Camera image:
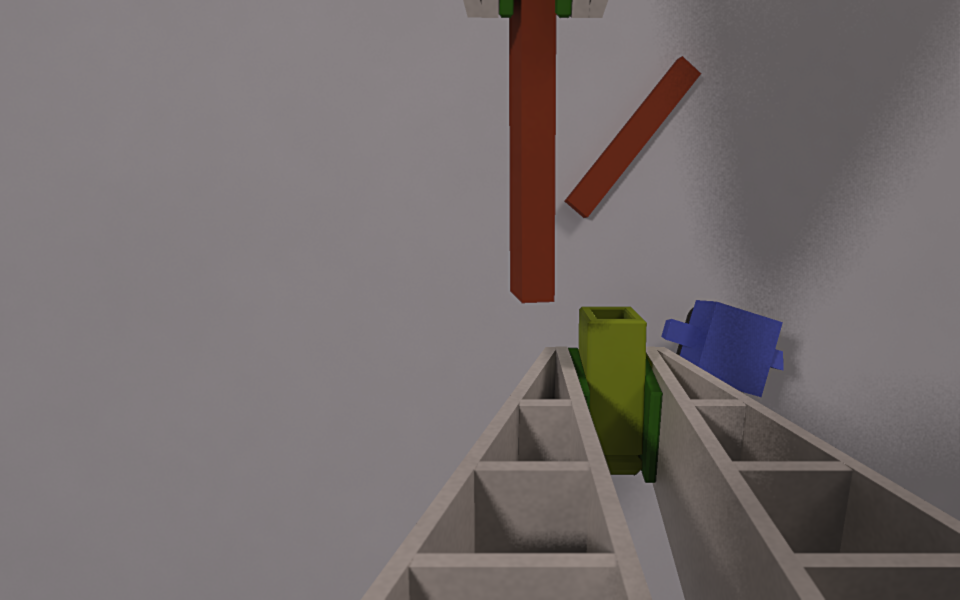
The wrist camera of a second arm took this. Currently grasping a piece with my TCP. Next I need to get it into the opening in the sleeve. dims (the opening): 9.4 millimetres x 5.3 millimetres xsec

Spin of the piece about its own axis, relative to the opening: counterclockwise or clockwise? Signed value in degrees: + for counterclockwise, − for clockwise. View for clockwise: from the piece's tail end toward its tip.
8
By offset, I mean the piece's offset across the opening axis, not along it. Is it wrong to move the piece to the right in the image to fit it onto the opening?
No
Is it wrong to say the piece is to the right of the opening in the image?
Yes
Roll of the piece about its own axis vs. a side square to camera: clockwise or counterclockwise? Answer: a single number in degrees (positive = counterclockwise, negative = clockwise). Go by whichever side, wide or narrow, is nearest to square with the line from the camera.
12
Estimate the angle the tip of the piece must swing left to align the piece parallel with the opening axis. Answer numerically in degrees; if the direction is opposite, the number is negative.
0
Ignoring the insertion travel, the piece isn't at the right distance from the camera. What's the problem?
It's too close to the camera.
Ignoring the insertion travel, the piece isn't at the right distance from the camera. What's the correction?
Move it farther from the camera.
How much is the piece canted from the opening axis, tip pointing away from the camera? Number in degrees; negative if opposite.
2
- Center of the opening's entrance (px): (611, 313)
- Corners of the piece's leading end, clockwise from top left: (509, 290), (540, 289), (554, 302), (521, 303)
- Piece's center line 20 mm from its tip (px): (531, 137)
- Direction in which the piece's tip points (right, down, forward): [0.01, 0.98, 0.20]
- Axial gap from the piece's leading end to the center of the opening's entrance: 6.0 mm
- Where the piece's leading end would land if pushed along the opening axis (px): (531, 342)
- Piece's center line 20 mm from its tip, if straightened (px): (533, 137)
